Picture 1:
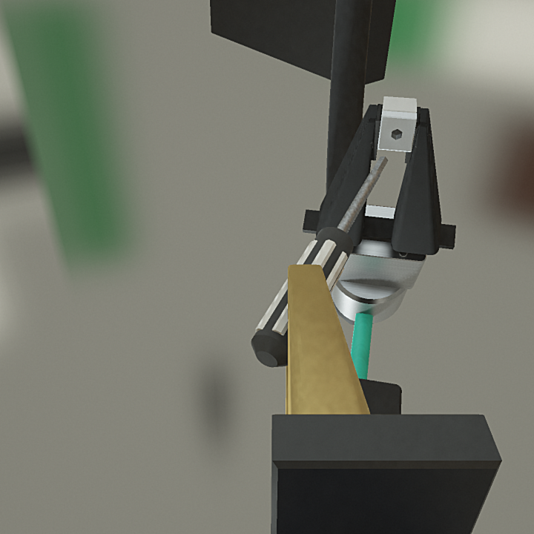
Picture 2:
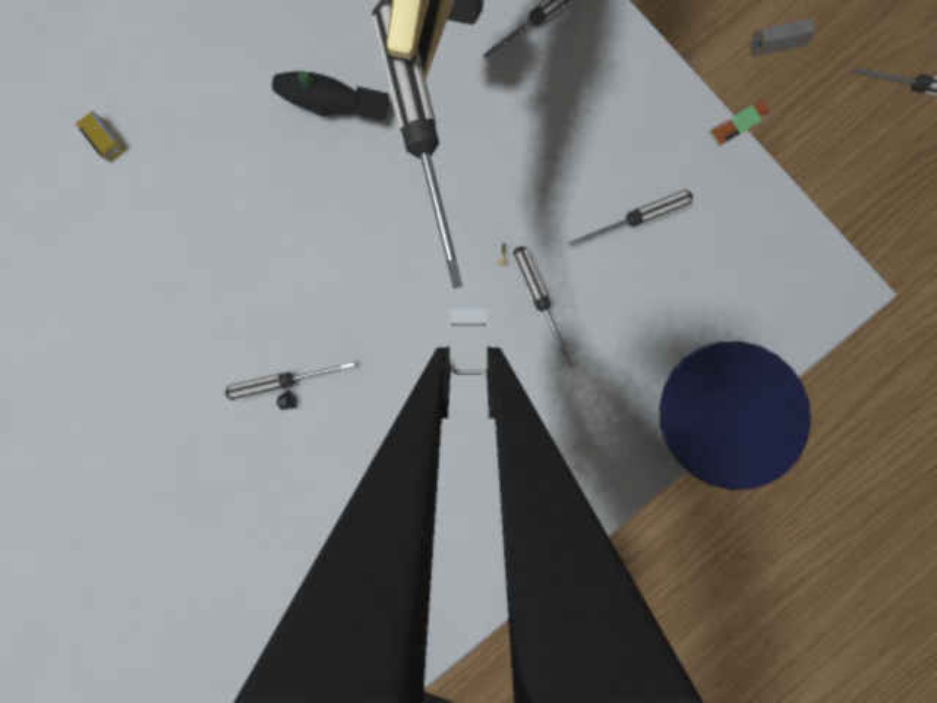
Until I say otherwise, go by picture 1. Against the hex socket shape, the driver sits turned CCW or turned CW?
CW

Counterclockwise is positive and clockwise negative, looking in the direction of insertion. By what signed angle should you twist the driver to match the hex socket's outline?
+17.8°

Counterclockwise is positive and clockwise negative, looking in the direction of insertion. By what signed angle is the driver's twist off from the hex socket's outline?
-17.8°

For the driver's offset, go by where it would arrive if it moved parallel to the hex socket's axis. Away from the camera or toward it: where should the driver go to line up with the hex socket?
Toward it

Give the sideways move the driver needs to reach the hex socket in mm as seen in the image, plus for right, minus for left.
+4.2 mm

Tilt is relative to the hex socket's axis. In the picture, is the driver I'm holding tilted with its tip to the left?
No

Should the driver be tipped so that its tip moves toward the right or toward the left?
Its tip should move toward the left.

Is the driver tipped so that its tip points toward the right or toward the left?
Its tip points toward the right.

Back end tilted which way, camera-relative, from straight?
Away from the camera.

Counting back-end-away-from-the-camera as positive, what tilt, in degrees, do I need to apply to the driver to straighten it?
-7.8 degrees
